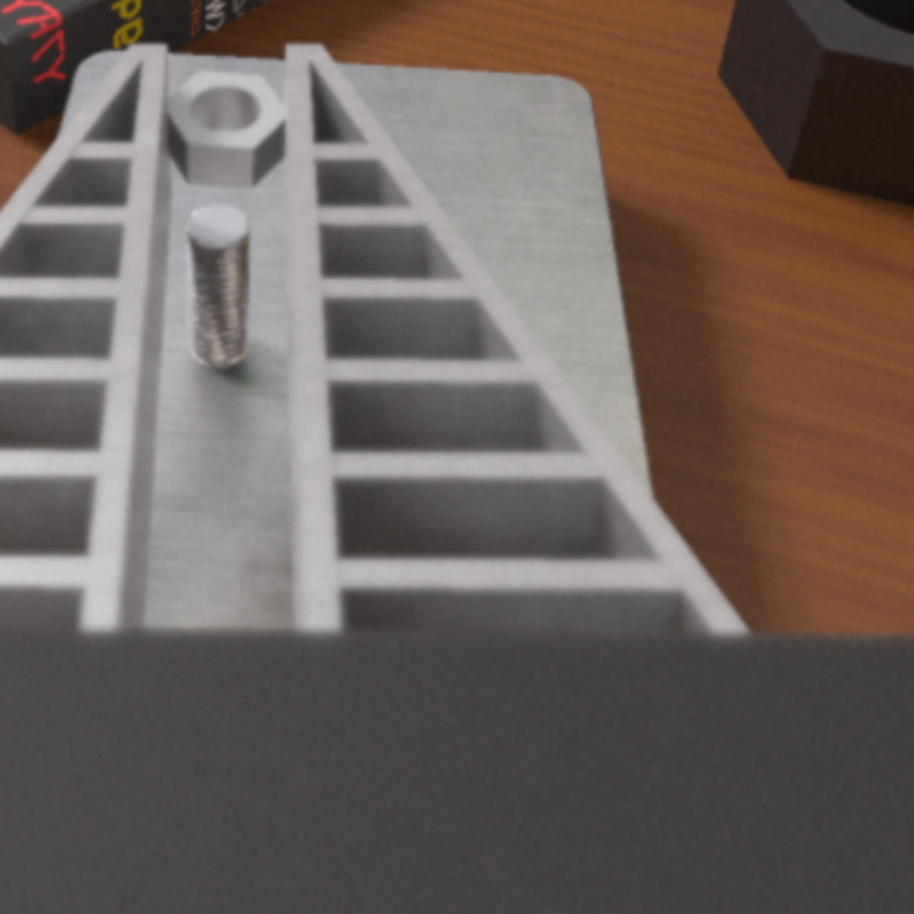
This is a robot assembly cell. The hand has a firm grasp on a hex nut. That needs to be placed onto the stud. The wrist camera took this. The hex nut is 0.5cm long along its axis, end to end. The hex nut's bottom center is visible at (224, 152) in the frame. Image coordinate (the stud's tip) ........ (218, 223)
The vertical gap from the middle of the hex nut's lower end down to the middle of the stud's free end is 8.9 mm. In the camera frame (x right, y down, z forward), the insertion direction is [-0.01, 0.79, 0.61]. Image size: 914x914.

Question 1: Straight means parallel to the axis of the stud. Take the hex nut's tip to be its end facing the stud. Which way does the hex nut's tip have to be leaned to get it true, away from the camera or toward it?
Toward
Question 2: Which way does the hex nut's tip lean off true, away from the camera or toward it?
Away
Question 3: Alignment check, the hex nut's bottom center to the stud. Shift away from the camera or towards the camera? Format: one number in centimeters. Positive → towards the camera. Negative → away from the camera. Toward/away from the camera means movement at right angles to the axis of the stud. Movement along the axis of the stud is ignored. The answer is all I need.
0.0
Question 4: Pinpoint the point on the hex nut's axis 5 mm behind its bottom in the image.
(225, 109)
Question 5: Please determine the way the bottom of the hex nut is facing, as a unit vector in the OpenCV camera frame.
[-0.02, 0.75, 0.66]
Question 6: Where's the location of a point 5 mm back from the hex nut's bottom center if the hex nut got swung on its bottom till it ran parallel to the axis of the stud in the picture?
(224, 107)
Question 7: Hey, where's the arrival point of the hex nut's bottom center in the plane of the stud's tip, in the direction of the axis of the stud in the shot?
(224, 226)
